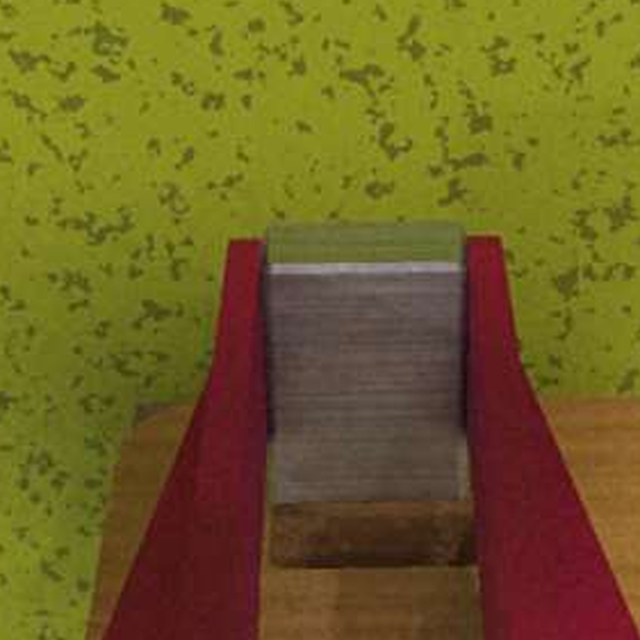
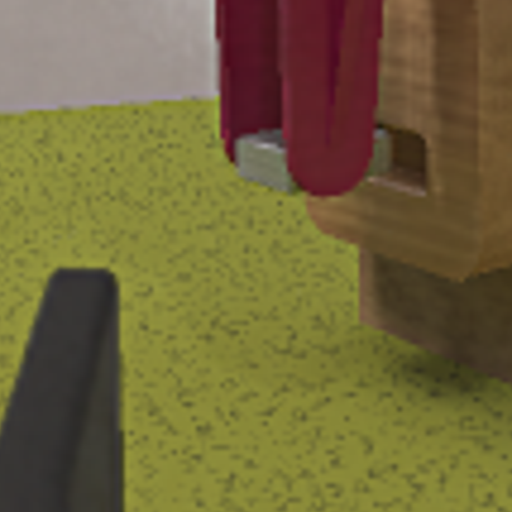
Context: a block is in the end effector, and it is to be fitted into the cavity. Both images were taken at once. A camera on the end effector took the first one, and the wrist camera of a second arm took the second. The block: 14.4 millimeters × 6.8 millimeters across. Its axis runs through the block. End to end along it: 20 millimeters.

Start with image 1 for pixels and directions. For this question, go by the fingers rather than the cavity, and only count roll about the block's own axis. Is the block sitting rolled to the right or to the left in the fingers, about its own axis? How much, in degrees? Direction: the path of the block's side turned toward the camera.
0°
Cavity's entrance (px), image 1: [377, 523]
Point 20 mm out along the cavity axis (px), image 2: [293, 177]
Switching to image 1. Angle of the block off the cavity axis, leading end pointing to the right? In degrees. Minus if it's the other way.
0
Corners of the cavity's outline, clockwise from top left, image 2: [357, 120], [423, 137], [424, 193], [358, 173]
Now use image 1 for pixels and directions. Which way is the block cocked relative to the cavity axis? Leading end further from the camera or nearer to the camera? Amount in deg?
0°
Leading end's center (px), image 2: [362, 145]
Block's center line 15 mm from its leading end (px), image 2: [288, 160]
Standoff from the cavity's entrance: 6.3 mm
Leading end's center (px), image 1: [368, 478]
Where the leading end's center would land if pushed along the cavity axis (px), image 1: [369, 548]
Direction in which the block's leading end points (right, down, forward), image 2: [0.79, -0.05, 0.61]
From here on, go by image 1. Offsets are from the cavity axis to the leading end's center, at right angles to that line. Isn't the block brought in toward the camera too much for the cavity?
Yes
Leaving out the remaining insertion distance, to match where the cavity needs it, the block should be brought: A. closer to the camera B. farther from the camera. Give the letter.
B
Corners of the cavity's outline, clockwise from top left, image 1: [270, 490], [482, 486], [489, 559], [266, 563]
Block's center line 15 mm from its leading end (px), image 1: [365, 304]
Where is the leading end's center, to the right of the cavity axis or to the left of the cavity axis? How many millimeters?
Left, 0.6 mm
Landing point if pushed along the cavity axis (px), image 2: [392, 138]
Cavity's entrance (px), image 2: [390, 156]
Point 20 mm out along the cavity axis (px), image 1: [374, 298]
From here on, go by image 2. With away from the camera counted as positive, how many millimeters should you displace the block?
1.5 mm
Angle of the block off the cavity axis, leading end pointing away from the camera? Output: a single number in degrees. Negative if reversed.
0
